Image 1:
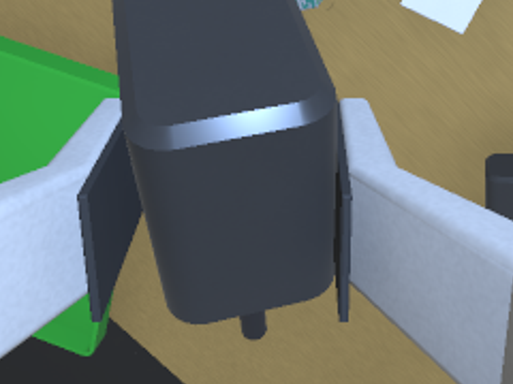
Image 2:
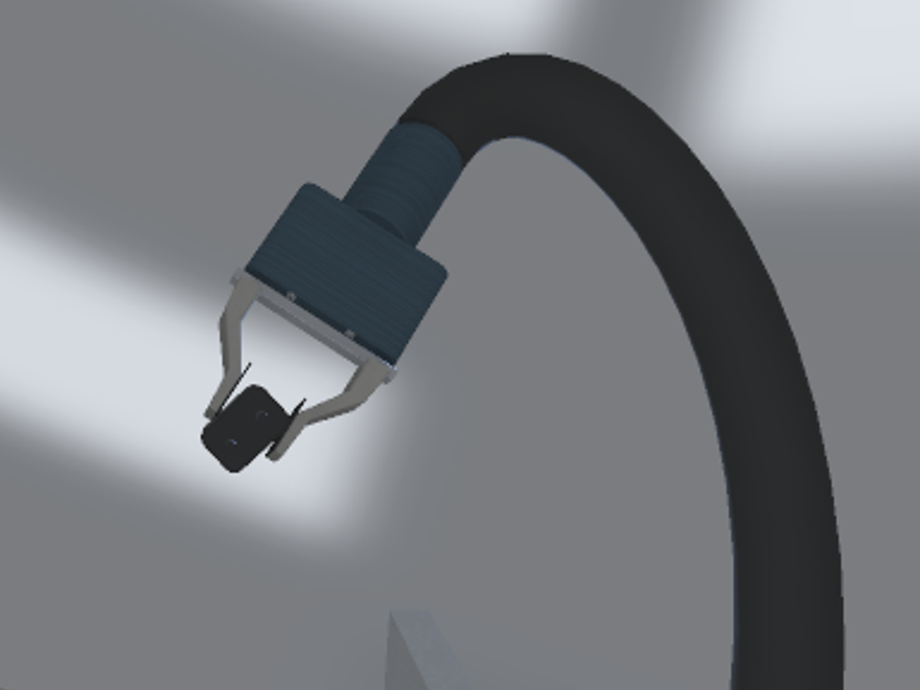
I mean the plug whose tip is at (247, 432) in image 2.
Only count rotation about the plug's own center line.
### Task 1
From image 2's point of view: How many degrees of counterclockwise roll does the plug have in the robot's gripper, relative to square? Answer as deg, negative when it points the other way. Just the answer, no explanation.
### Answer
-13.8
